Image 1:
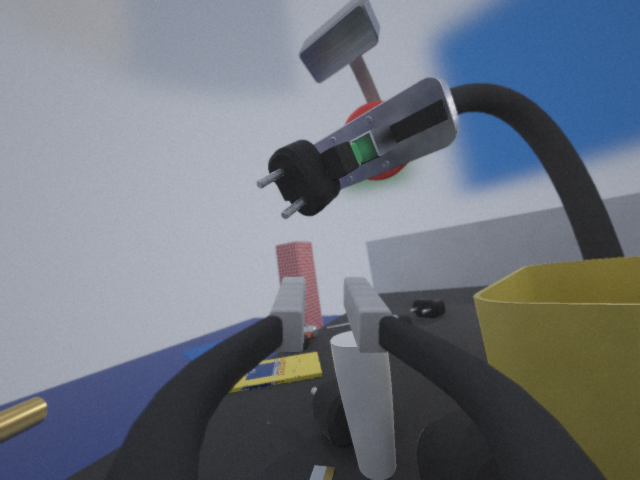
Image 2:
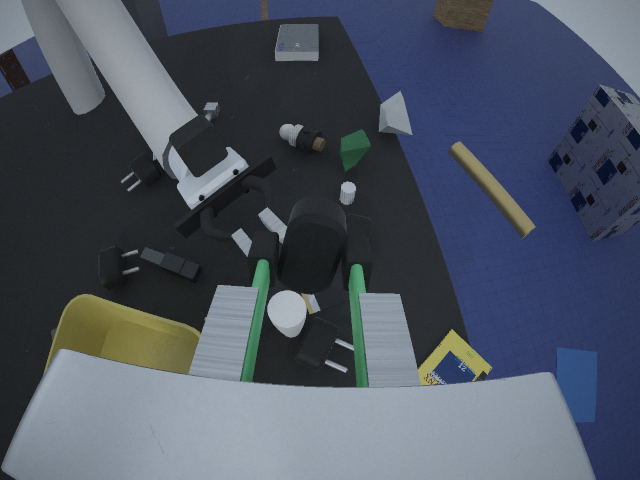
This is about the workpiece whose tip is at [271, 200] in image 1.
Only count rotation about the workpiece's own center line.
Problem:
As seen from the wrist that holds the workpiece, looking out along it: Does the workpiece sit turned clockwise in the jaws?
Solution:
Yes
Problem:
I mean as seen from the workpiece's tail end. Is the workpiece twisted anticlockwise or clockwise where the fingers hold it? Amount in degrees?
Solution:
12° clockwise
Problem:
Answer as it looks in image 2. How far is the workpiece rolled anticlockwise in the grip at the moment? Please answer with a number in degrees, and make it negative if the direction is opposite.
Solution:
-12
